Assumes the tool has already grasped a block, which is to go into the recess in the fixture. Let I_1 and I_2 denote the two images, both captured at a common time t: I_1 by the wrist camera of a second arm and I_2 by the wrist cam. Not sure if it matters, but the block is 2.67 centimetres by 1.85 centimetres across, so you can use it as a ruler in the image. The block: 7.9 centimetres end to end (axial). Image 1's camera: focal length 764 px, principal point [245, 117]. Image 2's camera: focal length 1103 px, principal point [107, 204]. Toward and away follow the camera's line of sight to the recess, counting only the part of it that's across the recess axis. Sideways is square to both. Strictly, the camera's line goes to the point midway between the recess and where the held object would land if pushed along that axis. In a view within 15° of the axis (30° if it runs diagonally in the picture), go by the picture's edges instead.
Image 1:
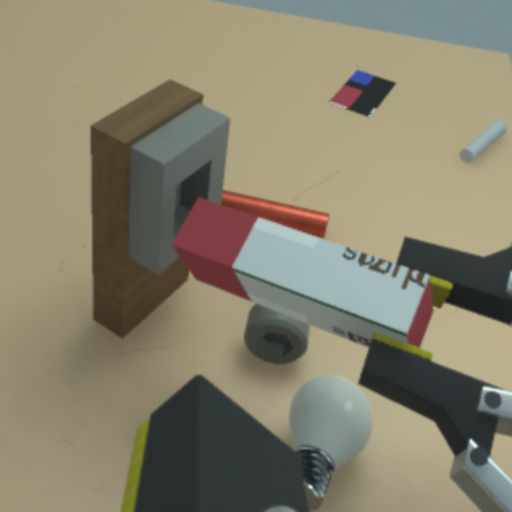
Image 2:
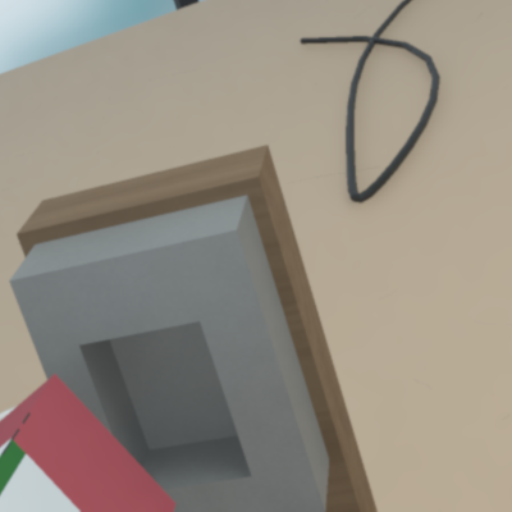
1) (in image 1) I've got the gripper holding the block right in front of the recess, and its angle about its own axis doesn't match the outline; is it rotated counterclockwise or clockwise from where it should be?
It's rotated 27° counterclockwise from where it should be.
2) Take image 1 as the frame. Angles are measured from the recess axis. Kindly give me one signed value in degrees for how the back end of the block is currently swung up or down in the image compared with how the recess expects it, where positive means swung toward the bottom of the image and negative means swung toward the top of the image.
-8°
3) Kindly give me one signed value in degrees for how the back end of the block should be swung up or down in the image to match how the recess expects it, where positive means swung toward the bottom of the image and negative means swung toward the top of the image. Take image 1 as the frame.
+8°
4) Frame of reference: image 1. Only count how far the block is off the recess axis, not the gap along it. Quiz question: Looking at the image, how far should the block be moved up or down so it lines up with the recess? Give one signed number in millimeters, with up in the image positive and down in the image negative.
+10.2 mm
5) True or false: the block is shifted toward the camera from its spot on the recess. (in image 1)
True
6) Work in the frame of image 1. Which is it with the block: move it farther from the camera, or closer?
Move it farther from the camera, 8.3 mm.
